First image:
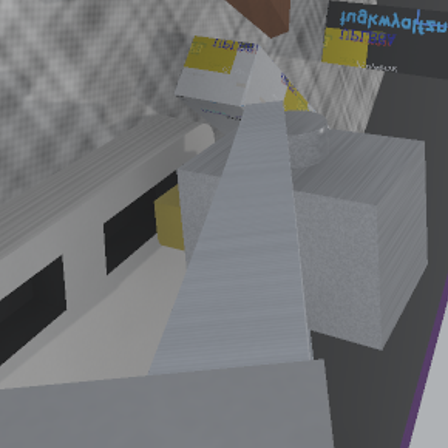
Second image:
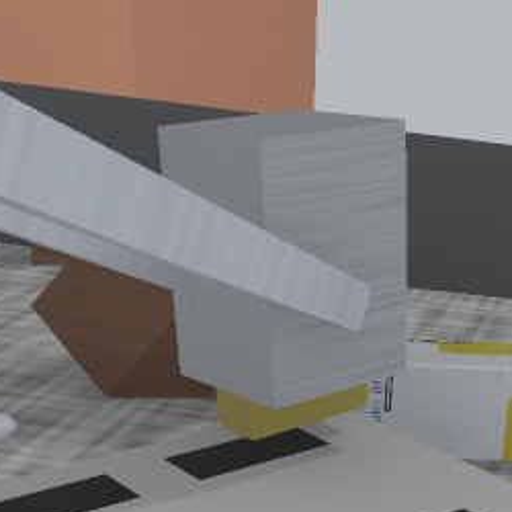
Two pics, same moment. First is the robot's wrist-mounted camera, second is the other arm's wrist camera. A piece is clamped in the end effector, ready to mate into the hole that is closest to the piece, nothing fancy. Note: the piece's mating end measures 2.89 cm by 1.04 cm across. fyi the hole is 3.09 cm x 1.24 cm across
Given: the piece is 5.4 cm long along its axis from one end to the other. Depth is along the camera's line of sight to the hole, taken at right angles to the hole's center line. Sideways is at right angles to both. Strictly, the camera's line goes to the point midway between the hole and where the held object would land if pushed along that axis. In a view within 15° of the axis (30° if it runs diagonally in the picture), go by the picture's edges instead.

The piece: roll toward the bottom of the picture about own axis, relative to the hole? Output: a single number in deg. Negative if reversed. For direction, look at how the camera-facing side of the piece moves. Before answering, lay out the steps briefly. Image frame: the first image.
Across its leading end, its midline runs from [188, 176] to [192, 213]
Matched to the hole, that would run from [188, 176] to [192, 213]
So it's rolled about 0°
Answer: 0
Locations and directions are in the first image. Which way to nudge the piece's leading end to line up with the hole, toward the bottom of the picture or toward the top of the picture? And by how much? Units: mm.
down, 7.0 mm
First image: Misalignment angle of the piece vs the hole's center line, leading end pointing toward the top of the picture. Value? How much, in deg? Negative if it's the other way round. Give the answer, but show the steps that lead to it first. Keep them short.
Leading end at [190, 194]
50 mm back along its center line: [388, 234]
If it were straight, that would be at [390, 245]
The difference has a component of 9.2 px toward the top of the picture
At about 4.94 px/mm, that's 9.2 / 4.94 = 1.9 mm
Its tail end leans asin(1.9 / 50) = 2° that way, so its leading end points toward the bottom of the picture
Answer: -2
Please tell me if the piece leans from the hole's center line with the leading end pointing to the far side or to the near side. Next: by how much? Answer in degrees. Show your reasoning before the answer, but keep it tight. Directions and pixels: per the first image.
If it were straight, the piece would be seen about 61° from end-on
It's seen about 57° from end-on
Its tail end leans 61 - 57 = 4° to the near side, so its leading end points to the far side
Answer: far side, 4°
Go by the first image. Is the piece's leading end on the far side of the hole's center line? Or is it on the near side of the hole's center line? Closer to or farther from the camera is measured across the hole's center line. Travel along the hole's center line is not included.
far side
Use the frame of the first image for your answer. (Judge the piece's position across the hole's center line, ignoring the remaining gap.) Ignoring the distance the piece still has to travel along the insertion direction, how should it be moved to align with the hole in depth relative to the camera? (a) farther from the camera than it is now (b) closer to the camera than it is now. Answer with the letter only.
b
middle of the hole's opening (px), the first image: [147, 215]
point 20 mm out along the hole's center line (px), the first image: [223, 236]
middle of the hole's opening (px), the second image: [248, 451]
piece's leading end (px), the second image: [294, 417]
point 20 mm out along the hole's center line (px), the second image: [248, 349]
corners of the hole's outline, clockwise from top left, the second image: [162, 458], [292, 424], [331, 443], [200, 480]
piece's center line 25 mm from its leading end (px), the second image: [288, 288]
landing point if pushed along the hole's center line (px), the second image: [294, 437]
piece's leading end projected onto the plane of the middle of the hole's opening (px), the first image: [175, 191]
